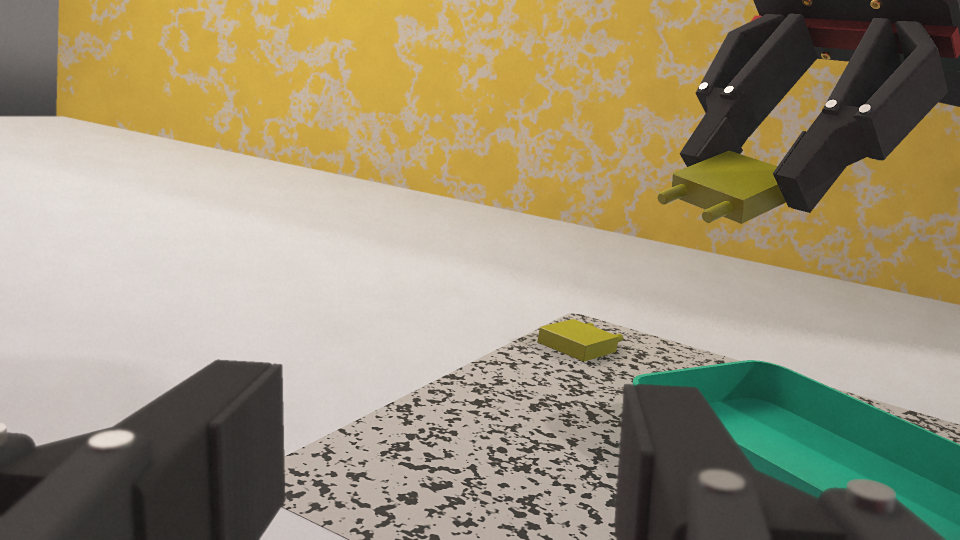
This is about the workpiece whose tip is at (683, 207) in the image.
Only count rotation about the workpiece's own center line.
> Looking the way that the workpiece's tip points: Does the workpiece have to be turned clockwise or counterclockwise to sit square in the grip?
clockwise
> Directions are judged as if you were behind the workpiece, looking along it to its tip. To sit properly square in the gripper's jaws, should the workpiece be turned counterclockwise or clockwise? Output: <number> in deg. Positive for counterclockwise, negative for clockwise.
-5.7
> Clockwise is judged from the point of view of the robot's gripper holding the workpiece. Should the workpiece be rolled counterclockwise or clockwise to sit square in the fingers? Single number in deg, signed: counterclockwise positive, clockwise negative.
-5.7
